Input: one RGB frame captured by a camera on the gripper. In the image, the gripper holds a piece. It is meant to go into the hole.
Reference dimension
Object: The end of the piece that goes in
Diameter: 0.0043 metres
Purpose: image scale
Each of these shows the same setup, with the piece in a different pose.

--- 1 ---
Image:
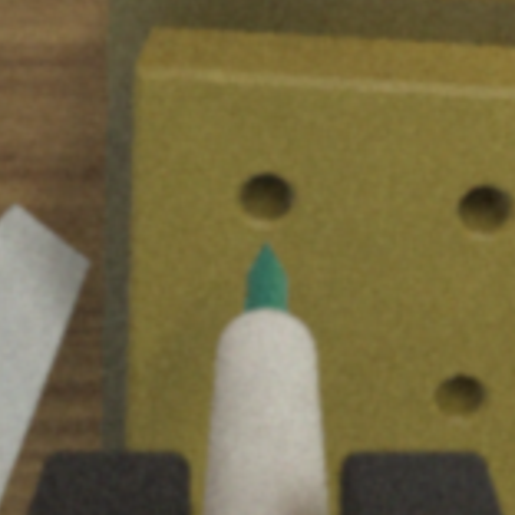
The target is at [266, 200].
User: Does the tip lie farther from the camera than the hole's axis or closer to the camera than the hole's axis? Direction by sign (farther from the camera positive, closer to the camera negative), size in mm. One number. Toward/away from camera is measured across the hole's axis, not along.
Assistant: 0.0

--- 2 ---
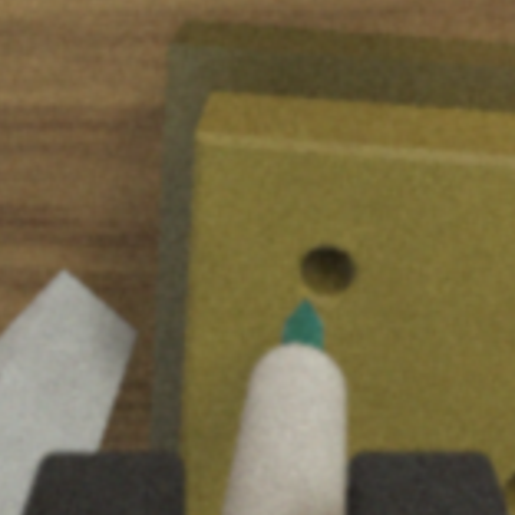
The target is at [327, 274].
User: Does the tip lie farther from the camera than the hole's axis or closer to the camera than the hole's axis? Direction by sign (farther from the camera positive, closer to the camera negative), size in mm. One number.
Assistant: -0.2

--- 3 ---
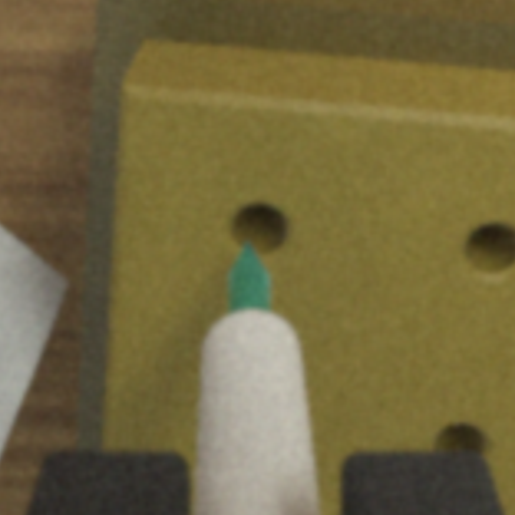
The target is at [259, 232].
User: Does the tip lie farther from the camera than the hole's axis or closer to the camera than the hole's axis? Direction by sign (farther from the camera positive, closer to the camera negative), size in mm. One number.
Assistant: 0.0

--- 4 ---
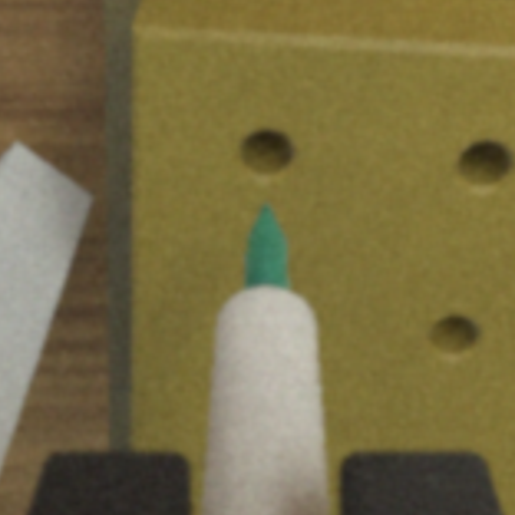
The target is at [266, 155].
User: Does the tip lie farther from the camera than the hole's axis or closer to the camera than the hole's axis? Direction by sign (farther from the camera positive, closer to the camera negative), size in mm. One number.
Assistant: -1.1

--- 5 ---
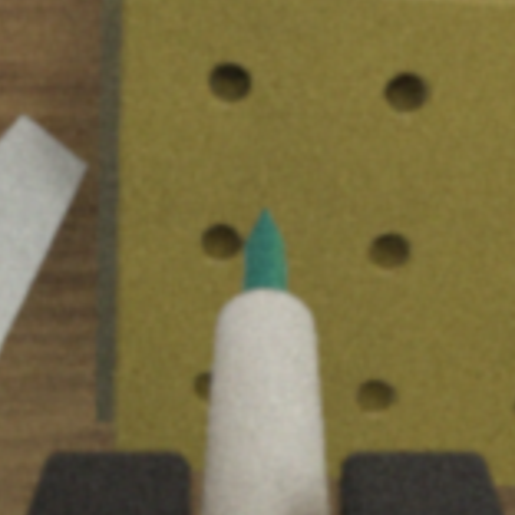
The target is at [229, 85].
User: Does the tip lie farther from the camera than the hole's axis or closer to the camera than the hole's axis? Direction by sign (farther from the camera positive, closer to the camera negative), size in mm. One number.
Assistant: 0.8

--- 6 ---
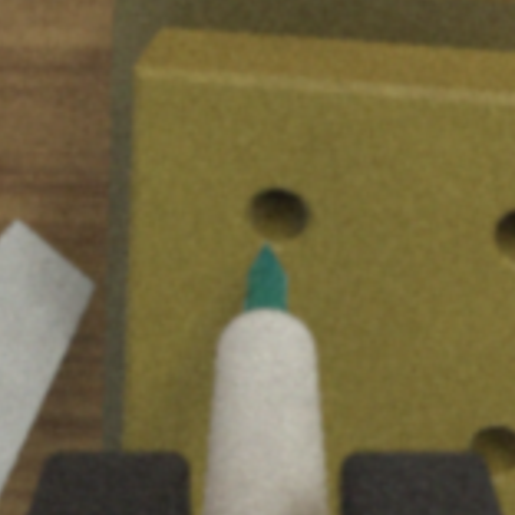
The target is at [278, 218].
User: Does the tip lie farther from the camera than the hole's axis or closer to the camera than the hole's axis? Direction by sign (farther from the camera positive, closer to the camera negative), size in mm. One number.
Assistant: 3.2

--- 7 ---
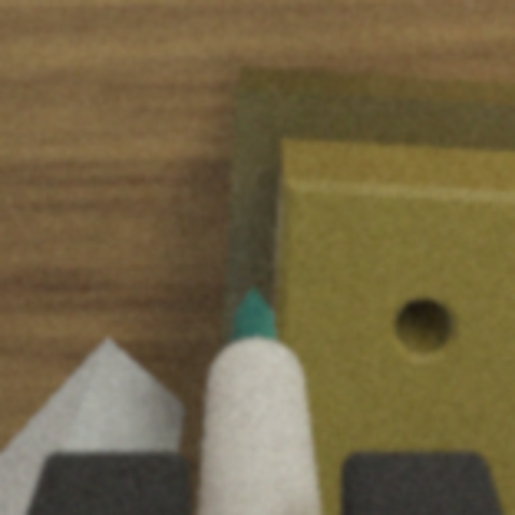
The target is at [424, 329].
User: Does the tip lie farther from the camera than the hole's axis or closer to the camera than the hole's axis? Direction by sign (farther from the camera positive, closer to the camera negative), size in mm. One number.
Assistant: -8.2
